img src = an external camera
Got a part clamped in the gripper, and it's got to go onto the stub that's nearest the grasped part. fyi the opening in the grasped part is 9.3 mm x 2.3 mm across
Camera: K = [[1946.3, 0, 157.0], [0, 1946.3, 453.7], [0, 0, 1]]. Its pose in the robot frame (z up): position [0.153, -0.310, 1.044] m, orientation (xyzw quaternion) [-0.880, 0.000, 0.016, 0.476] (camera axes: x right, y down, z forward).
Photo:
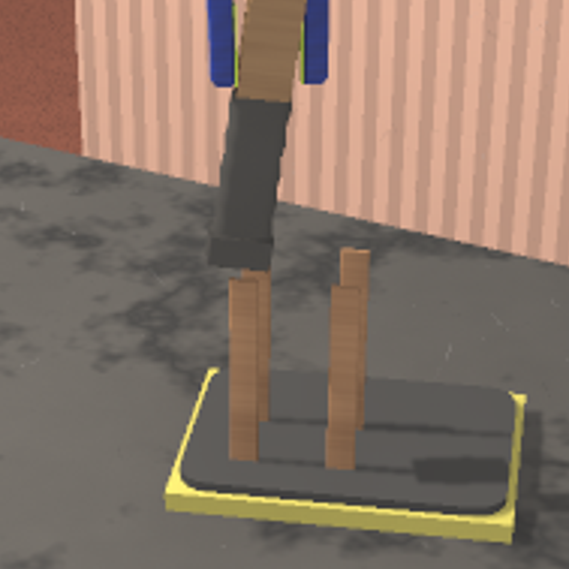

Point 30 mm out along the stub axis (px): (243, 187)
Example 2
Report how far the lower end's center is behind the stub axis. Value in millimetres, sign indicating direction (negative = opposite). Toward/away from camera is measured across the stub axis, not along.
2.2
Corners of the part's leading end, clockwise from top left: (204, 248), (267, 254), (269, 272), (206, 266)
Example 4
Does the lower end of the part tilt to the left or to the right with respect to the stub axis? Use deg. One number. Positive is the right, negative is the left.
-8
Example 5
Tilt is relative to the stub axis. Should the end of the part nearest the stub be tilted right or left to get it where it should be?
right
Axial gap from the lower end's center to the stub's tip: 5.3 mm
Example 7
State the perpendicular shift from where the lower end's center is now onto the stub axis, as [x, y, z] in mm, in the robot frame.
[2.0, -2.2, 0.0]
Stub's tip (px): (243, 279)
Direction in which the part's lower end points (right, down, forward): [-0.11, 0.84, 0.53]
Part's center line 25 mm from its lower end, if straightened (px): (236, 183)
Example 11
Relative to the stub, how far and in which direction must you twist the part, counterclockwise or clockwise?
Twist it 13° clockwise.
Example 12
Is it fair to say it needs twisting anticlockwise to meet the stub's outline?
No
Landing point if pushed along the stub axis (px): (237, 276)
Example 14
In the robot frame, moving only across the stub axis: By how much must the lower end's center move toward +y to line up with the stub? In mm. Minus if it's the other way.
-2.2
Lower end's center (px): (236, 260)
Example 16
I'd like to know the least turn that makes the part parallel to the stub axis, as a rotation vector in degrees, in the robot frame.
[1, -8, 0]
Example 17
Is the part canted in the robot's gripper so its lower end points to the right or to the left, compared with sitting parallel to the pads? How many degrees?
Left, 8°
